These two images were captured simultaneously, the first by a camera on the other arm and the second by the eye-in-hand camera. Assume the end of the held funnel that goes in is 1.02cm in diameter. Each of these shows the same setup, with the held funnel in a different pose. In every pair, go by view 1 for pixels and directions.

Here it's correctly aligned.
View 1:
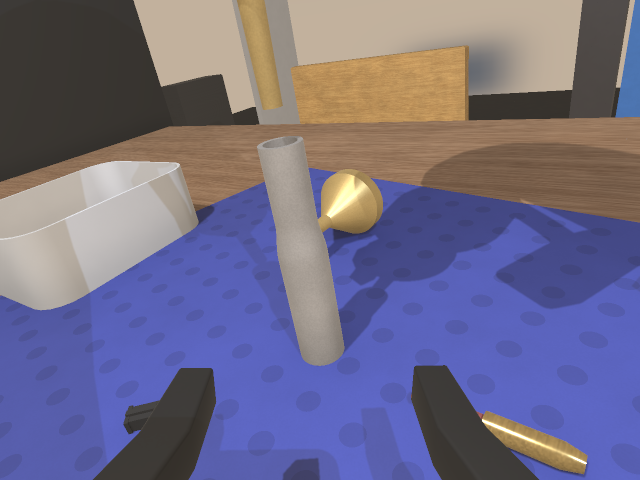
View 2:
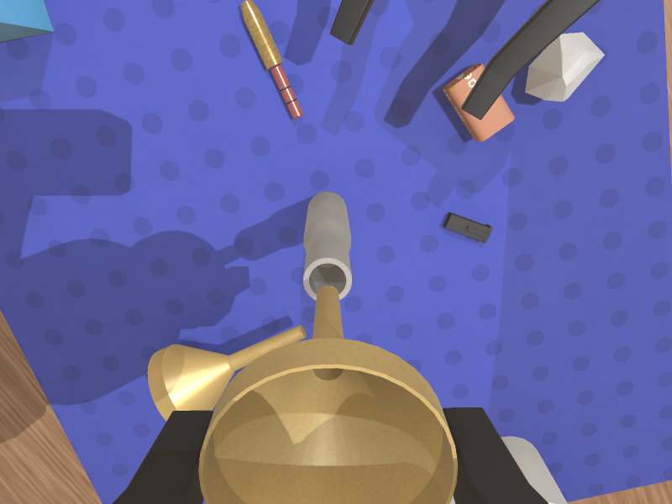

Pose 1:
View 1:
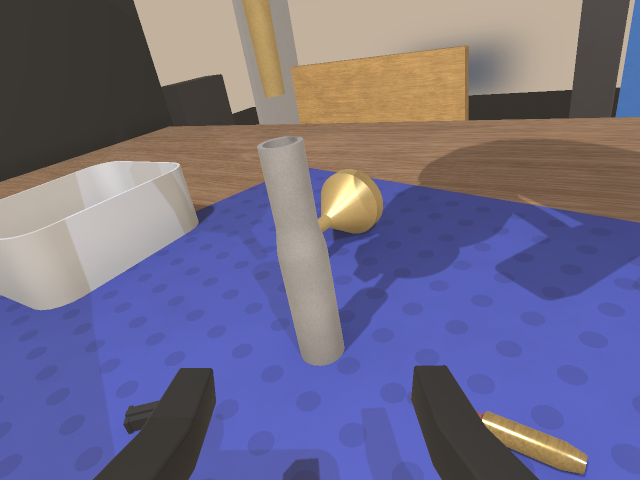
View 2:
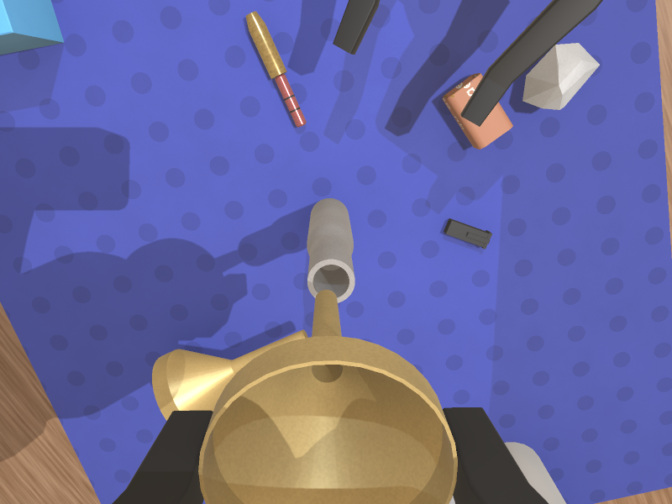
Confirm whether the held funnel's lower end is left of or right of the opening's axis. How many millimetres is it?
Right, 2 mm
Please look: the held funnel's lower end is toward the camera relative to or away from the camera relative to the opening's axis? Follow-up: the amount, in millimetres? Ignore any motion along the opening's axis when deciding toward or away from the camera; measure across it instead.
Away, 1 mm
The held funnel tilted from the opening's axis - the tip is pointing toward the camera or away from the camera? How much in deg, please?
0°
